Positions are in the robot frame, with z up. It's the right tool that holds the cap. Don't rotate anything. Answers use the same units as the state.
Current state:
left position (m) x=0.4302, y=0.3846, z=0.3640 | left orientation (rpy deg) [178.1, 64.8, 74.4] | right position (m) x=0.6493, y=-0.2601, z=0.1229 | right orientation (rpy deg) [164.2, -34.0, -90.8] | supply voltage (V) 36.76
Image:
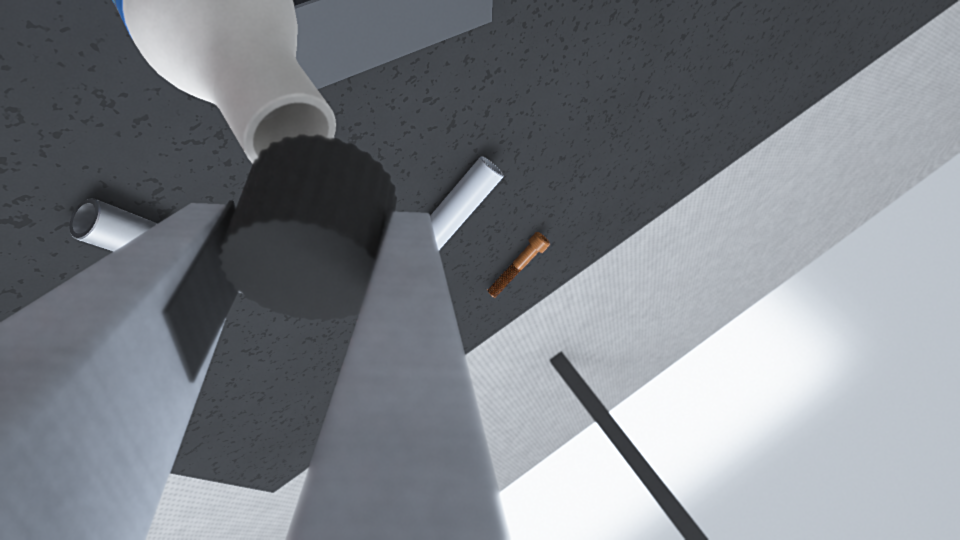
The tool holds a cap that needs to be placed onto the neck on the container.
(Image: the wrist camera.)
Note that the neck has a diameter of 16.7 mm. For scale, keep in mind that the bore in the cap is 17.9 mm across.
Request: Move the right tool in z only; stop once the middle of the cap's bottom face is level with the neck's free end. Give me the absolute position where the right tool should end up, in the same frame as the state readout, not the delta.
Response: x=0.6493, y=-0.2601, z=0.1094
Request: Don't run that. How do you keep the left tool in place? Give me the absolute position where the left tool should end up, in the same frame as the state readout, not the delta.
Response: x=0.4302, y=0.3846, z=0.3640
